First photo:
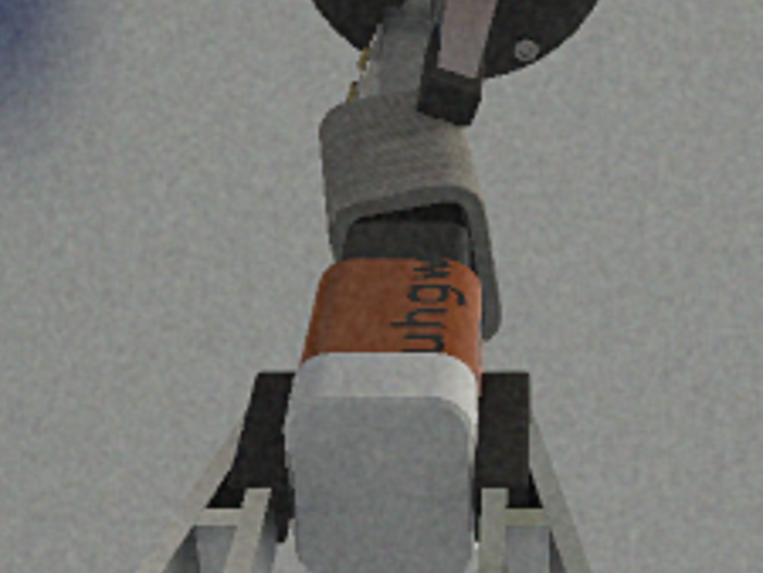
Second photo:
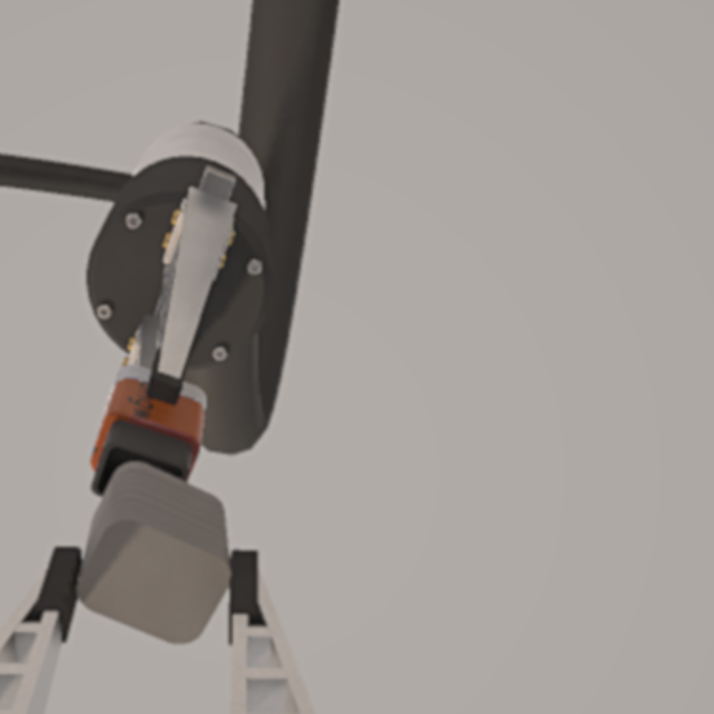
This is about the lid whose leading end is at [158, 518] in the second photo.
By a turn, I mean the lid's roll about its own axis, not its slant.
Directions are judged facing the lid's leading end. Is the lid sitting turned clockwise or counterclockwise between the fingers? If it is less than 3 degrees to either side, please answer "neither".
counterclockwise
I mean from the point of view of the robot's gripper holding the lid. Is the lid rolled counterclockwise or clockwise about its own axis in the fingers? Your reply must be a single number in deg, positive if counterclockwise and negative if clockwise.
-27
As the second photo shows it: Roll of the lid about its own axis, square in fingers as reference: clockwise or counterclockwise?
clockwise
